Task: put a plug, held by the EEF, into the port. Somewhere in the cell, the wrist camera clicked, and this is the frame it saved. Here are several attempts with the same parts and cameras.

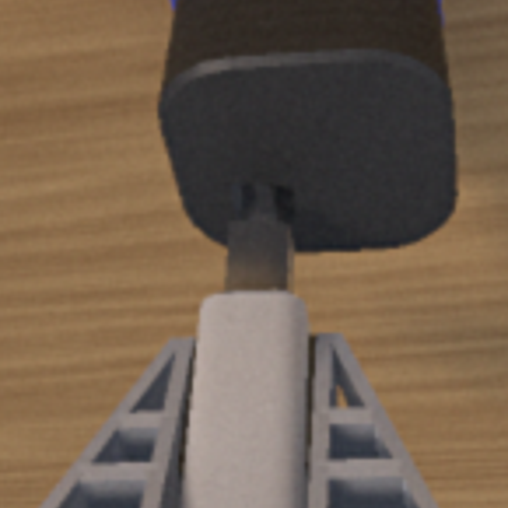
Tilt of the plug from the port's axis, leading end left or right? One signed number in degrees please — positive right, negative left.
0
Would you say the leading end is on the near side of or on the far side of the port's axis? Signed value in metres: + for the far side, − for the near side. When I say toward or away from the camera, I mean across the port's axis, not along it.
0.0000
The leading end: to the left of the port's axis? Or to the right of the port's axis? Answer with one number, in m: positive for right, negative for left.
0.0000
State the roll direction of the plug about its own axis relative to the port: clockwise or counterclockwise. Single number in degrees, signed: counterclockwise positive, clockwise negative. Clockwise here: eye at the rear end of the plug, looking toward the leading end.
0
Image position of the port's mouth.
[264, 204]
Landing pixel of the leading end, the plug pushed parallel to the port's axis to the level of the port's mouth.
[264, 204]
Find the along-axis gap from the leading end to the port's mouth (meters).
0.0051 m

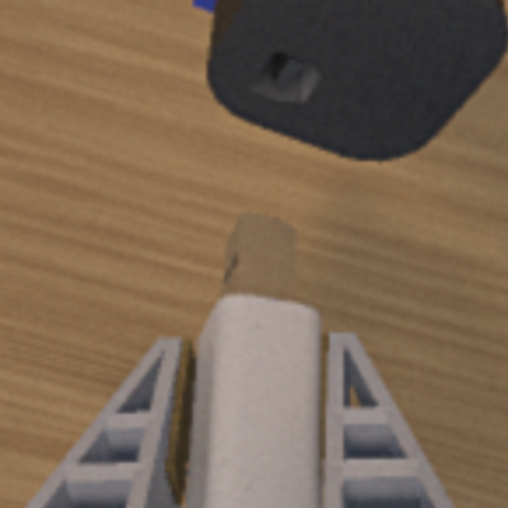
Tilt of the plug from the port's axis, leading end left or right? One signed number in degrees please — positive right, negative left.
-1
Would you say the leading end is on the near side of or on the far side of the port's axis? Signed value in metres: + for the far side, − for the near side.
0.0041
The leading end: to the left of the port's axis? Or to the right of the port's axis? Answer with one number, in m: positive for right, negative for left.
-0.0026
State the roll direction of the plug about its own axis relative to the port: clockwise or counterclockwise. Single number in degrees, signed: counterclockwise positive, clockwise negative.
10
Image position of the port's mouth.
[287, 80]
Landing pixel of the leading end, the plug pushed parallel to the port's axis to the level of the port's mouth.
[268, 99]
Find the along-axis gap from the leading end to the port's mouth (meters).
0.0225 m
